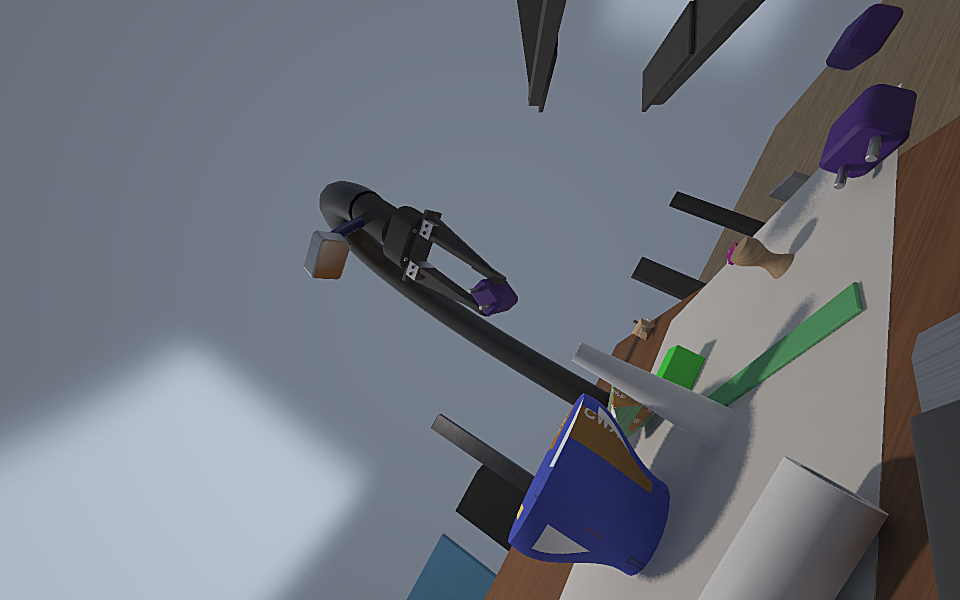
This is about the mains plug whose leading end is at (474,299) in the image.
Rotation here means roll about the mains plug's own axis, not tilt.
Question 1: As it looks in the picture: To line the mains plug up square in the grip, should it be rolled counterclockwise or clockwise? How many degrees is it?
23° counterclockwise

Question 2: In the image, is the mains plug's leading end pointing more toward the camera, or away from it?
Toward

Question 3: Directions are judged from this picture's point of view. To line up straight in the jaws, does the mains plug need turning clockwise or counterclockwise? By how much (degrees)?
23° counterclockwise
